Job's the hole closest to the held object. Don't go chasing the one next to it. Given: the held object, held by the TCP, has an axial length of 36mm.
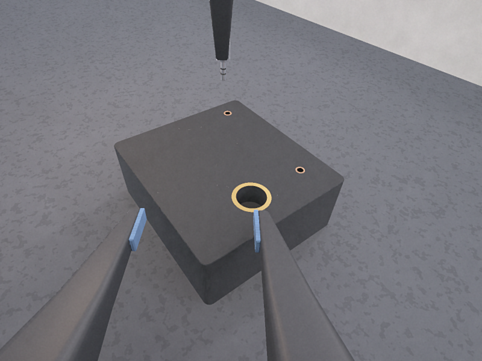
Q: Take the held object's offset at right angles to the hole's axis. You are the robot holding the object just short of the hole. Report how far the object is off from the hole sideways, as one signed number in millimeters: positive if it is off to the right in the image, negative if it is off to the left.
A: -3.2 mm
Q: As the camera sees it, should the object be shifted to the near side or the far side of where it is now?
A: the far side
